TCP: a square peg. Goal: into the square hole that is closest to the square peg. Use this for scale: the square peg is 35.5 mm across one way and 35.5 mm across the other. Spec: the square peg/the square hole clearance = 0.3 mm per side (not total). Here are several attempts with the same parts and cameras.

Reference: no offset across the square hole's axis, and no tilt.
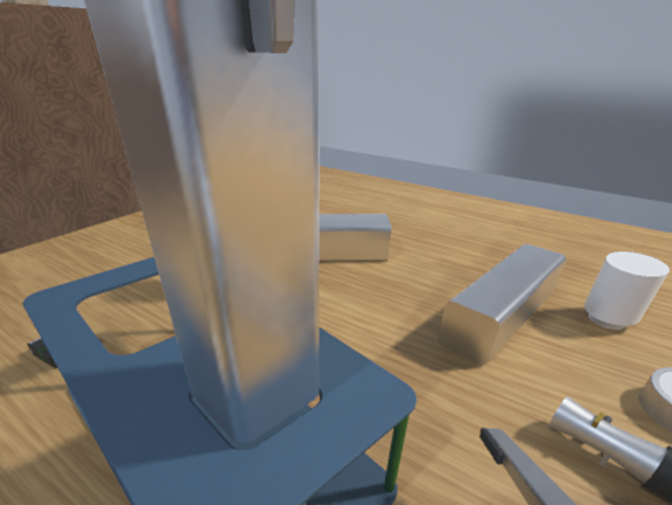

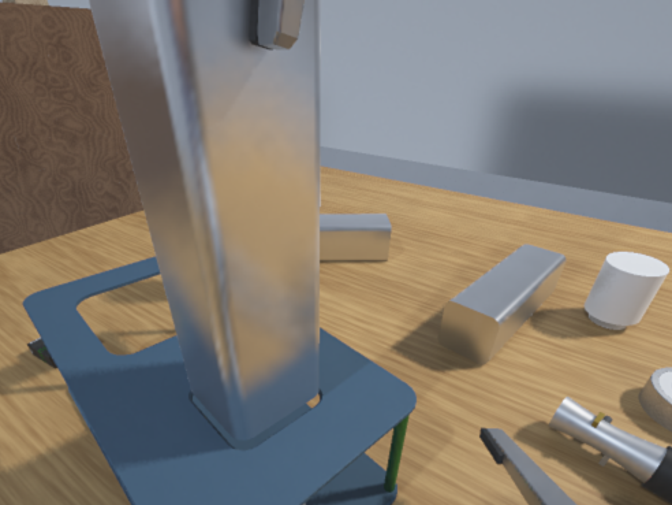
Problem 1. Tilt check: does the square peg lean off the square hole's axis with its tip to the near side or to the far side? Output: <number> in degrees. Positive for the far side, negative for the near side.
-0.2

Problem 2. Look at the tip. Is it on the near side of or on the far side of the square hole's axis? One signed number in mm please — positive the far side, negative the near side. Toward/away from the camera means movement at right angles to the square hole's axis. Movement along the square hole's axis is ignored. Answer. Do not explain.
0.3

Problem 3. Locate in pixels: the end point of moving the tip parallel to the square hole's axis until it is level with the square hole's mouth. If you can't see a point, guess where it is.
(256, 393)

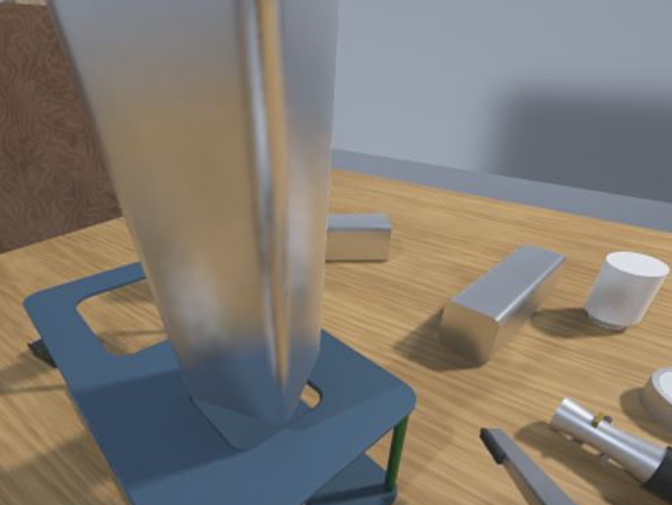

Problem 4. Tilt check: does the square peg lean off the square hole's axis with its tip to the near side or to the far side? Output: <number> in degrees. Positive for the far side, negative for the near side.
11.0

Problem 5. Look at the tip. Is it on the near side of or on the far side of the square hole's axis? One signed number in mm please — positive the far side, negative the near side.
-2.4

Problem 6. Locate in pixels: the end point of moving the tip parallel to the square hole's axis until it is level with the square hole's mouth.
(260, 398)
